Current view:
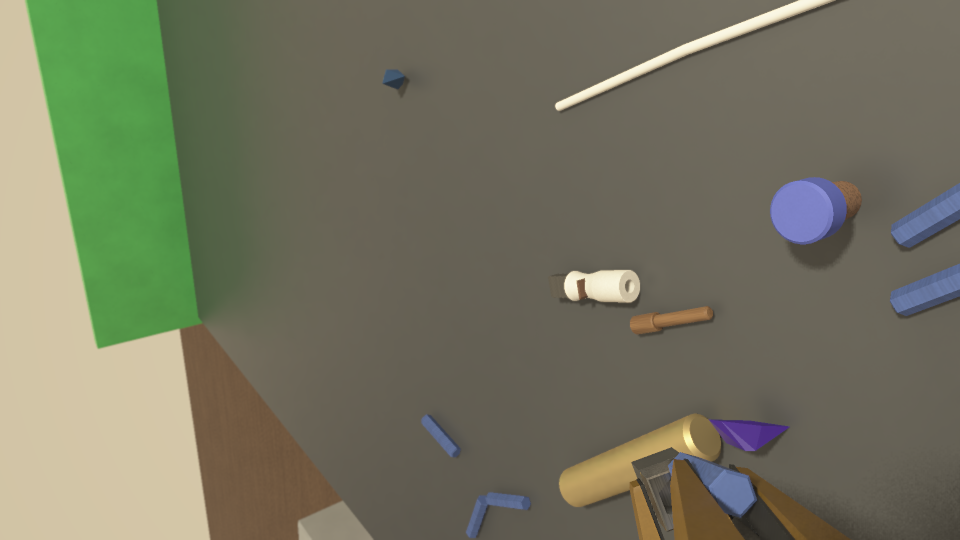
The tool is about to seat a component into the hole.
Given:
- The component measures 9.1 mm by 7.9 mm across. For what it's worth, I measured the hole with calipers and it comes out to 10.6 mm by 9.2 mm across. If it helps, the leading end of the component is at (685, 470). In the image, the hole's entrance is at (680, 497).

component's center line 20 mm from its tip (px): (706, 480)
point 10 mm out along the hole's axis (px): (690, 507)
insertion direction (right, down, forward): [0.06, 0.11, 0.99]
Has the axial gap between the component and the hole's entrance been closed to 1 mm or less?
yes
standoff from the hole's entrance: 0.7 mm
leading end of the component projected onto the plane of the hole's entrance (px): (684, 469)
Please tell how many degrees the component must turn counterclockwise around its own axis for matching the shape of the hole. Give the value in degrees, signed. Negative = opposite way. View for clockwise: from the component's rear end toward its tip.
5
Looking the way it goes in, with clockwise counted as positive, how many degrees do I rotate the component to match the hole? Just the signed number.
-5
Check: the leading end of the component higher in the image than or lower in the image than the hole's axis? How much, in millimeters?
6.7 mm higher
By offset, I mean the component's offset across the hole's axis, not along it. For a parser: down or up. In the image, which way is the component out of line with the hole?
up
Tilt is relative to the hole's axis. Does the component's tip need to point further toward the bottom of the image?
No
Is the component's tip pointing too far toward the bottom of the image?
Yes
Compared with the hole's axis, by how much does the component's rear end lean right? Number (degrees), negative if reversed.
-1
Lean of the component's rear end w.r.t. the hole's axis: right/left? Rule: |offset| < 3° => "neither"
neither
